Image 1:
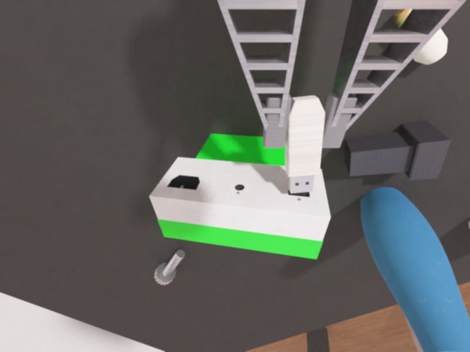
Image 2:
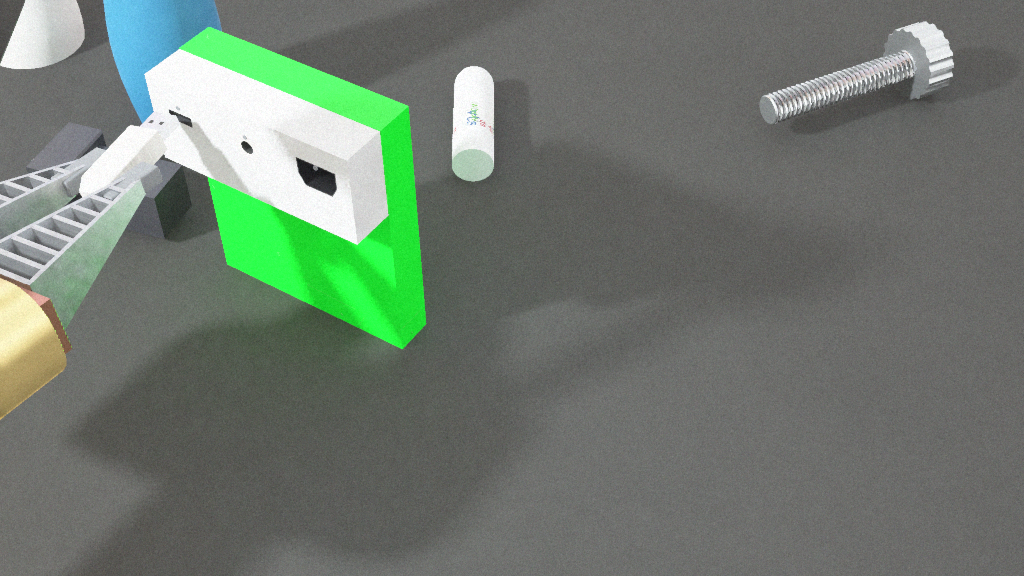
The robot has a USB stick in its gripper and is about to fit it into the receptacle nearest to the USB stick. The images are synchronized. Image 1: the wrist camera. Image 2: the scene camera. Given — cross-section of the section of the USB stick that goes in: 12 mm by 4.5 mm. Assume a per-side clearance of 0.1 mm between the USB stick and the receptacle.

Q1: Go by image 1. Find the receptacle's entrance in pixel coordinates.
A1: [298, 193]

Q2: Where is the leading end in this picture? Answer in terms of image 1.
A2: [300, 190]

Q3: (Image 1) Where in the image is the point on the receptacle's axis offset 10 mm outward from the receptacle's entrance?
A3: [301, 180]

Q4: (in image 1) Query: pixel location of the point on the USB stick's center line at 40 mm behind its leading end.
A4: [304, 117]

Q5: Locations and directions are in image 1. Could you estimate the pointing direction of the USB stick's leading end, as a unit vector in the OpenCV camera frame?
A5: [0.11, 0.85, 0.51]

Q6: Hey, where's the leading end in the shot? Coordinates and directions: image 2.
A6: [167, 117]

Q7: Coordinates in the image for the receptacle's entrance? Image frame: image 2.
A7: [180, 118]

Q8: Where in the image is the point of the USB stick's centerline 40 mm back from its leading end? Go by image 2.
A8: [105, 184]

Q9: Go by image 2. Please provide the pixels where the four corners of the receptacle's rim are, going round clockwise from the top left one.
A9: [168, 108], [190, 118], [193, 128], [170, 118]

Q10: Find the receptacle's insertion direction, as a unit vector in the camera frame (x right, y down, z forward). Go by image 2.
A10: [0.54, -0.60, 0.59]

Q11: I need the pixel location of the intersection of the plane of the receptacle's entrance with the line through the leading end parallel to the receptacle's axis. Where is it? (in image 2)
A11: [178, 109]

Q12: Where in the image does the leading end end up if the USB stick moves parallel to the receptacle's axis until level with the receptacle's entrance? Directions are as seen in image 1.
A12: [299, 199]

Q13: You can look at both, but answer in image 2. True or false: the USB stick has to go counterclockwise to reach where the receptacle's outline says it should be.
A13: False.

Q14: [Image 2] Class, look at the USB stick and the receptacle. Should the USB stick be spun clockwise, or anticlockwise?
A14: clockwise

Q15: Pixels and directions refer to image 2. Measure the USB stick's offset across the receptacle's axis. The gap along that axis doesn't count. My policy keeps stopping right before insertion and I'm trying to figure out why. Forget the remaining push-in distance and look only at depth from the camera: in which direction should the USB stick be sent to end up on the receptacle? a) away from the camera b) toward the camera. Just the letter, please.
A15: a

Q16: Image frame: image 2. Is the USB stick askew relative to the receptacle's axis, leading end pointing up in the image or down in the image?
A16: up
